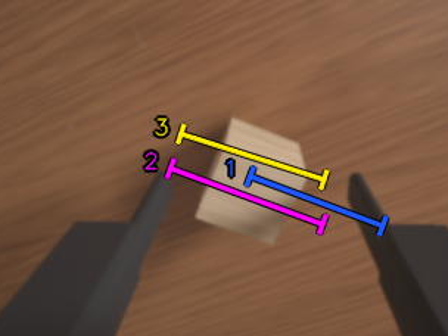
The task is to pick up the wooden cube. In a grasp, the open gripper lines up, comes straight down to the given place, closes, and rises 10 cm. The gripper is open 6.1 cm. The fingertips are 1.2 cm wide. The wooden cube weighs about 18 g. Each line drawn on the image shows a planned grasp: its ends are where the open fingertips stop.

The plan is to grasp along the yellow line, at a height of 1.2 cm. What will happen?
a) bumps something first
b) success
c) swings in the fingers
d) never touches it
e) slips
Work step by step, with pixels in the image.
Open fingertips: (181, 133) and (323, 179)
Way in: clear.
The fingers overlap it by 1.9 cm from their tips.
Width at the pads: 3.0 cm
Once gripped, the pads press on it head-on.
Weight: about 18 g
Center of mass: (251, 177), 0.7 cm horizontally from the middle of where it's gripped
The pads can hold that.
Answer: b
